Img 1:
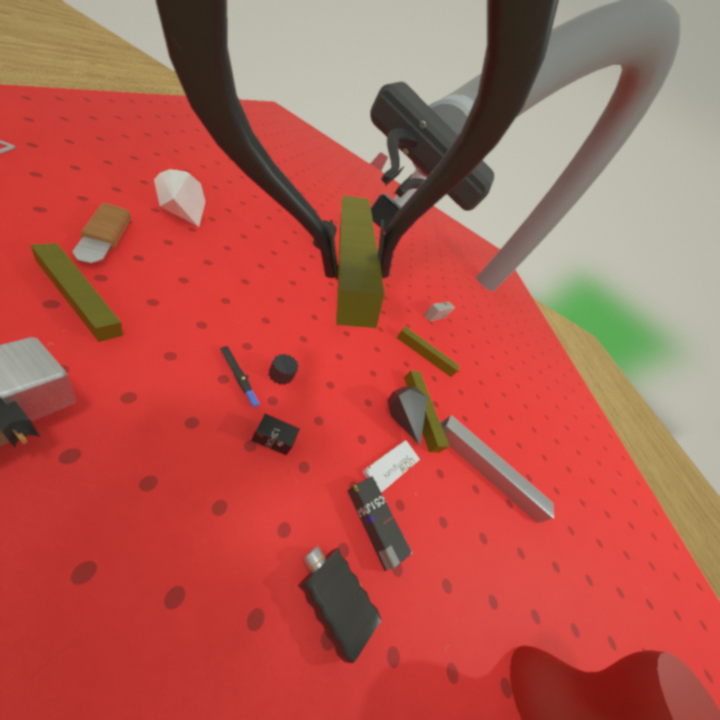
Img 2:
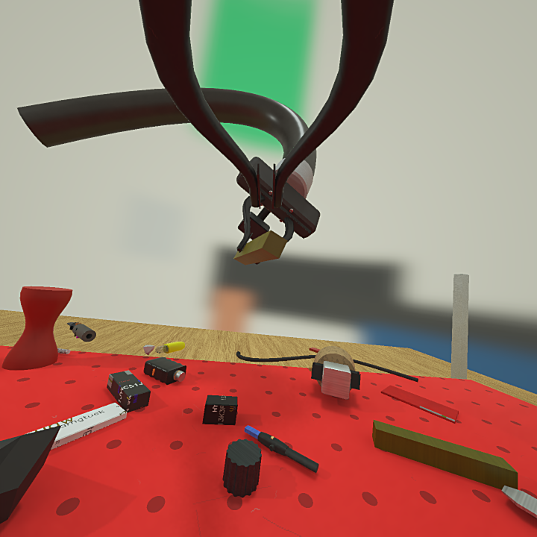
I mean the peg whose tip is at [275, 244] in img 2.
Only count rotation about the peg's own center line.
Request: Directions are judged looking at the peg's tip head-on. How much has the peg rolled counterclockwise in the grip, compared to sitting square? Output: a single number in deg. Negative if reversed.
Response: 7
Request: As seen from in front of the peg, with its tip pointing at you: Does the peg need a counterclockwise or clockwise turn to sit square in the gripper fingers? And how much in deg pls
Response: clockwise, 7°
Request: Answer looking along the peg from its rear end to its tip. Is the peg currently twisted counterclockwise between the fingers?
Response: no
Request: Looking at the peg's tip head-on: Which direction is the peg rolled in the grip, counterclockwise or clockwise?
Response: counterclockwise
